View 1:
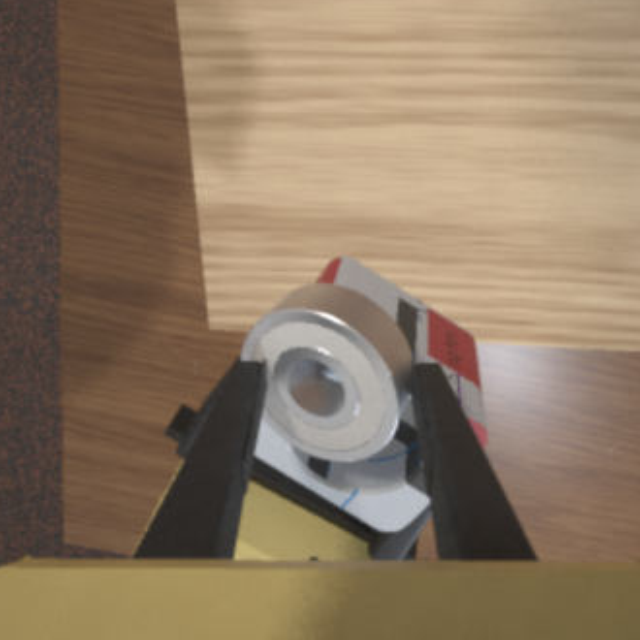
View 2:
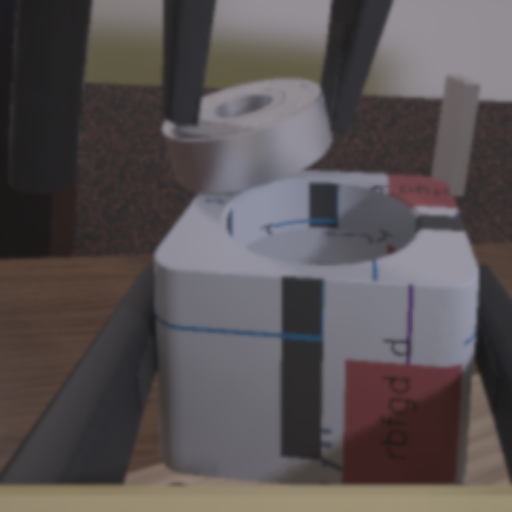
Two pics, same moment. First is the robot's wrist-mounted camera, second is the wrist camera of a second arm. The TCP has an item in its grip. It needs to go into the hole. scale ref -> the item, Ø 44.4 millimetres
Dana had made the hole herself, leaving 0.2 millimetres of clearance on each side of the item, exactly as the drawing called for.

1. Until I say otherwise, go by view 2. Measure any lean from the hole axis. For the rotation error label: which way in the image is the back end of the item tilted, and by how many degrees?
Left, 13°

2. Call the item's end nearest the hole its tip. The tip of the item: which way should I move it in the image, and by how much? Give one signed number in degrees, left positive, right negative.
13°

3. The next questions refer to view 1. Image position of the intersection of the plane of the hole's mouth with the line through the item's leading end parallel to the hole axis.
(340, 344)

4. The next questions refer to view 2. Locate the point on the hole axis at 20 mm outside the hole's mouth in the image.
(323, 131)

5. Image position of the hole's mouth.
(321, 213)

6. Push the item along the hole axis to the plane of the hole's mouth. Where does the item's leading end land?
(254, 170)

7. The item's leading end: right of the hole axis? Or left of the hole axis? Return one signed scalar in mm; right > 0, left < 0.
-17.4

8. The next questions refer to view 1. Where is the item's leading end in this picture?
(336, 355)

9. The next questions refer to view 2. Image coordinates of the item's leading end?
(254, 152)

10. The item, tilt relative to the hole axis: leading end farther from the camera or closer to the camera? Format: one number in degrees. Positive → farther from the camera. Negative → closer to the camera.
4

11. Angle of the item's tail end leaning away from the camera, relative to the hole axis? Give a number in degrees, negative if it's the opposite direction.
-4

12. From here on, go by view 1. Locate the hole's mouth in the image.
(355, 436)

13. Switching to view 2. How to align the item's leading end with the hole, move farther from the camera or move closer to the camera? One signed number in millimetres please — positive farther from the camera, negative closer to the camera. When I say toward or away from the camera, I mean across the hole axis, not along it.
-28.4

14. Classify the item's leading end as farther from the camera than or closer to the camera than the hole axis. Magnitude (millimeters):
Farther, 28.4 mm

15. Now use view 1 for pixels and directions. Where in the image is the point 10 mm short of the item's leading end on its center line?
(321, 377)
